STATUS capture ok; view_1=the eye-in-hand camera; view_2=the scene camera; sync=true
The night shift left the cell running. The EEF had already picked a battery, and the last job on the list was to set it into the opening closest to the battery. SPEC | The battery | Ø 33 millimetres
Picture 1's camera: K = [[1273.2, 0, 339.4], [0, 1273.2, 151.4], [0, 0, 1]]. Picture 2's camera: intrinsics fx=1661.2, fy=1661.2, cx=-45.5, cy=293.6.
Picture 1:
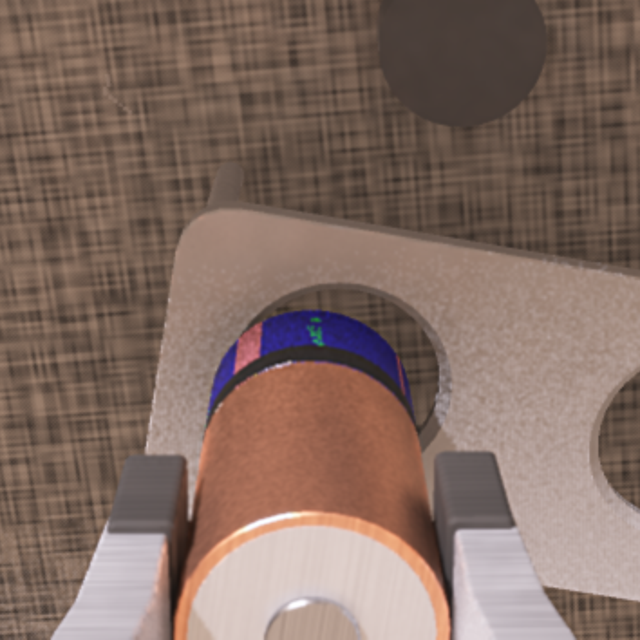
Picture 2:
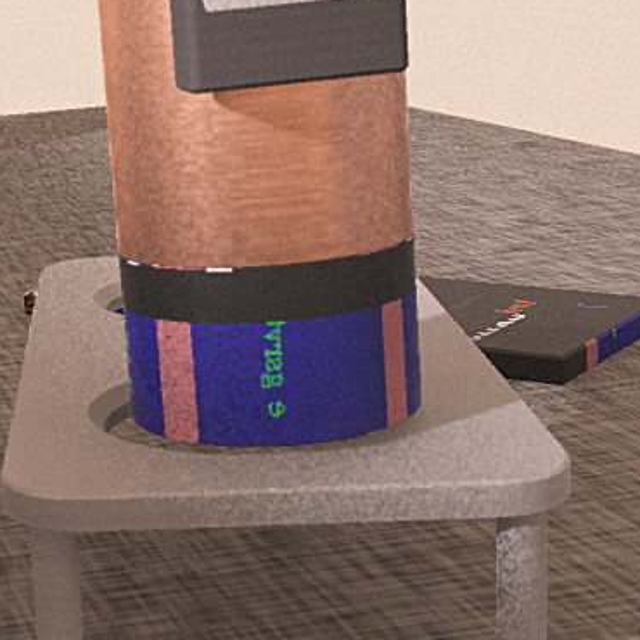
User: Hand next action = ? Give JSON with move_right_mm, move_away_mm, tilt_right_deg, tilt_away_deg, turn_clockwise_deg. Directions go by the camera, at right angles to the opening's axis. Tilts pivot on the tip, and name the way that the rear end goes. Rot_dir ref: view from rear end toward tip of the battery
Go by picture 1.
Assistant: {"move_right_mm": 4.7, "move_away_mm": -2.5, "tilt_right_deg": -2, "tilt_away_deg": 2, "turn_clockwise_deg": 0}
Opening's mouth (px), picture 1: [339, 386]
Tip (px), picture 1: [310, 401]
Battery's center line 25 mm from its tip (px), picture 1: [311, 480]
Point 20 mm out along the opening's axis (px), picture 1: [338, 449]
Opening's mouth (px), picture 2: [244, 405]
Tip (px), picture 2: [274, 408]
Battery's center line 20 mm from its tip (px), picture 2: [263, 238]
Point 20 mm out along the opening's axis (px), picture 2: [238, 239]
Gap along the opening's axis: 0.8 mm
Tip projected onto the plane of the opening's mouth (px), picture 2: [275, 414]
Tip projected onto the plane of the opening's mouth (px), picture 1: [310, 399]
